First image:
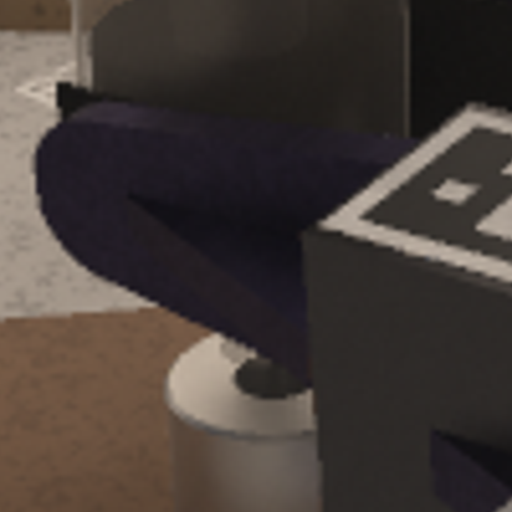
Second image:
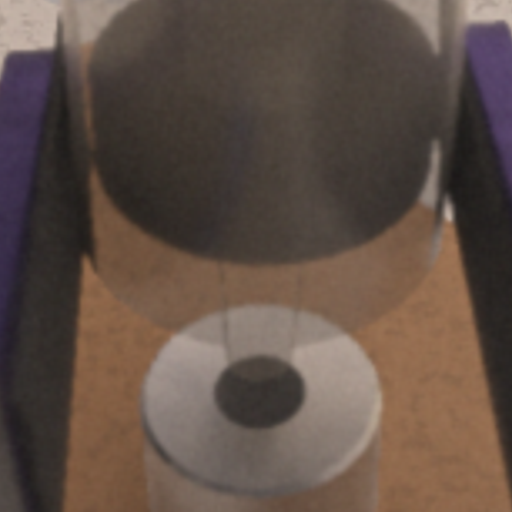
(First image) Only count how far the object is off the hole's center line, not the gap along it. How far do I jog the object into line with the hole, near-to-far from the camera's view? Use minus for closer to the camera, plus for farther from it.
-1 mm
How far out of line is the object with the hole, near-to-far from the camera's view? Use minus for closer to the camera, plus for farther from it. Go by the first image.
+1 mm
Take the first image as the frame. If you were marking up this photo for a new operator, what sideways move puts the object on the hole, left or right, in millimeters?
Right, 1 mm
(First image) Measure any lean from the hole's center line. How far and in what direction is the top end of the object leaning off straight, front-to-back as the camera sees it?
2° away from the camera
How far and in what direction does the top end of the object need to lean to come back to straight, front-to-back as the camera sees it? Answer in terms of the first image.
2° toward the camera
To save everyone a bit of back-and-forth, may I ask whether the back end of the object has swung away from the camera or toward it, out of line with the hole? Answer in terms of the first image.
Away
